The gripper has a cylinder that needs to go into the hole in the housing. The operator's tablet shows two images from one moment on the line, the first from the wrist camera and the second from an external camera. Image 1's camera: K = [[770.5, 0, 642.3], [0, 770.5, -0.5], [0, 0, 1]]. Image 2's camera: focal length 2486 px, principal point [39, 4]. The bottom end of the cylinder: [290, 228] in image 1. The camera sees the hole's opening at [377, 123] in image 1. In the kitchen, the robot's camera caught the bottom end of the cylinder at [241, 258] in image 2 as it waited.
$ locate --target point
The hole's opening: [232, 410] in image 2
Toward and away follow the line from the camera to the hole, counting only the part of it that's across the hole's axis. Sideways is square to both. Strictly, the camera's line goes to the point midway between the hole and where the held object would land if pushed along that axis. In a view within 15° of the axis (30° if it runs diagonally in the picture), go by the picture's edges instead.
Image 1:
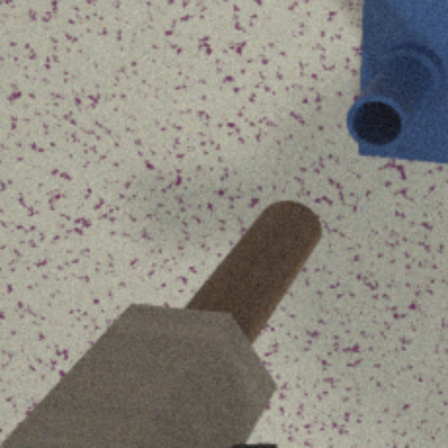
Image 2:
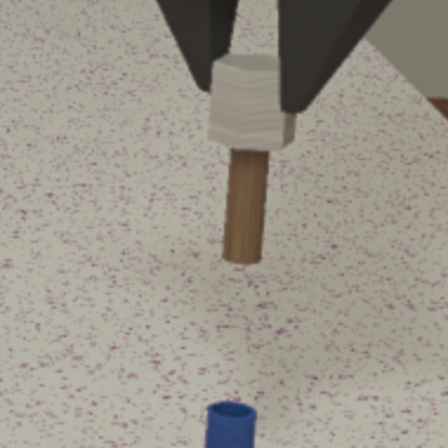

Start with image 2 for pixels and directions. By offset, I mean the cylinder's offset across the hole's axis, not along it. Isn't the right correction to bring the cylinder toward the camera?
Yes
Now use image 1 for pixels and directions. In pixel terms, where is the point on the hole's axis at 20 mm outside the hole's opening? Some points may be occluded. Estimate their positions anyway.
[346, 167]
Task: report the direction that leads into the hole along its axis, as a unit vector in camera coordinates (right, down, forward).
[-0.03, -0.28, 0.96]
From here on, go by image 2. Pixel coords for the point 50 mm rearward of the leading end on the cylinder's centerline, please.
[255, 80]
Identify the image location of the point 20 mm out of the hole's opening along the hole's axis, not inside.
[237, 340]
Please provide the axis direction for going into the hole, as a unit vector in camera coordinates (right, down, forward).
[-0.06, 0.98, 0.20]
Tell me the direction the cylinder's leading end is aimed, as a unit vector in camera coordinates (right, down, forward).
[-0.06, 0.98, 0.20]
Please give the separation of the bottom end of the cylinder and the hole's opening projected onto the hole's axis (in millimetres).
42.8 mm
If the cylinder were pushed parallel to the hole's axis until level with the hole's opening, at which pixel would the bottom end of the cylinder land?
[229, 407]
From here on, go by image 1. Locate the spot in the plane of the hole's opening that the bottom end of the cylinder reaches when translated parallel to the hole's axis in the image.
[368, 119]
